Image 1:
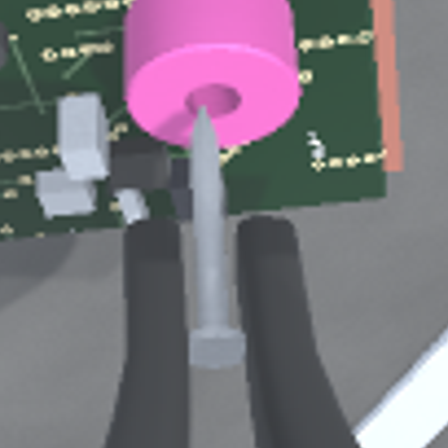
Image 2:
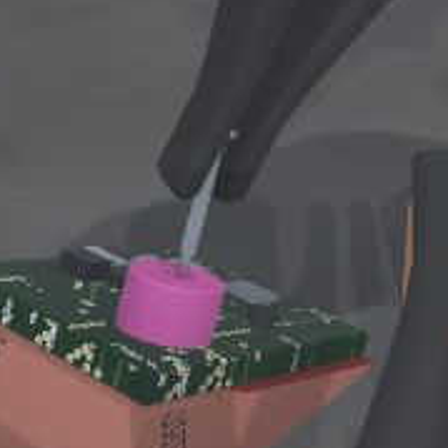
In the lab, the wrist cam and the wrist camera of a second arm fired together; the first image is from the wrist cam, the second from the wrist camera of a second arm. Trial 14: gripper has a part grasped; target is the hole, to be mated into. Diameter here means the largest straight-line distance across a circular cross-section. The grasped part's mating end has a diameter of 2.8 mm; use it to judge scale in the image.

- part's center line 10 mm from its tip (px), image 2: (195, 220)
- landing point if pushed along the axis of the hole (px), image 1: (202, 104)
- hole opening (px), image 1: (212, 101)
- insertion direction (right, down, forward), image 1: [0.00, -0.79, 0.61]
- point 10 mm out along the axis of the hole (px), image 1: (218, 183)
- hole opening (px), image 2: (178, 274)
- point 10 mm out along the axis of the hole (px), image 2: (192, 221)
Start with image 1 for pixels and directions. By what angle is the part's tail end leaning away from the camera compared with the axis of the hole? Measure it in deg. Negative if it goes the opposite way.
0.0
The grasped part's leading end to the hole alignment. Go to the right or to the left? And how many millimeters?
1.1 mm right
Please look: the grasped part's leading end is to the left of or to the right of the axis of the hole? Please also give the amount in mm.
1.1 mm left
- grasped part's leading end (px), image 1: (202, 105)
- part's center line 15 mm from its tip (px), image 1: (208, 232)
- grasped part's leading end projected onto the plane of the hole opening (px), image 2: (181, 273)
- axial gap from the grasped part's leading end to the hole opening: 0.2 mm
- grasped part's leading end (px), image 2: (181, 273)
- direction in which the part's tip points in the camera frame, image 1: [0.00, -0.79, 0.61]
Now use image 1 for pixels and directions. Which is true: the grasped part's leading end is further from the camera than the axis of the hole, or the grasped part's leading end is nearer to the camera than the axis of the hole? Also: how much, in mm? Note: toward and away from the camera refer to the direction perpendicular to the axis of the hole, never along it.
0.5 mm further
